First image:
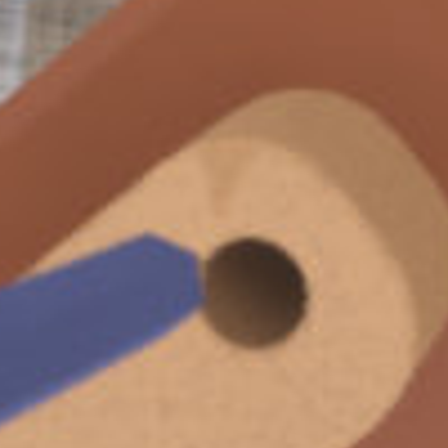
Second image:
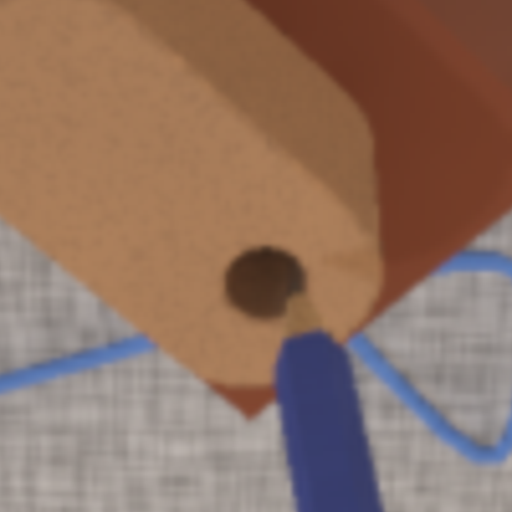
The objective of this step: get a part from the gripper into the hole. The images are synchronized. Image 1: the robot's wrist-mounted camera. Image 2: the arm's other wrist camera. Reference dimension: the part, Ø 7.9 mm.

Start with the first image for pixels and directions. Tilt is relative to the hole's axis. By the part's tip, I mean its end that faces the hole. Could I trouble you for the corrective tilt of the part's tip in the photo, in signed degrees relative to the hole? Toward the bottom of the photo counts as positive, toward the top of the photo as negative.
-5°
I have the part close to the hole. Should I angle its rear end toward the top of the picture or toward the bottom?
Bottom
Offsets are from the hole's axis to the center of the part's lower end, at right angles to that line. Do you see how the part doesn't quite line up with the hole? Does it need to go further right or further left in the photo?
It needs to go further right.
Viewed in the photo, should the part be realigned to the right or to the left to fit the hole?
Right
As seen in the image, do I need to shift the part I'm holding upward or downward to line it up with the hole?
downward
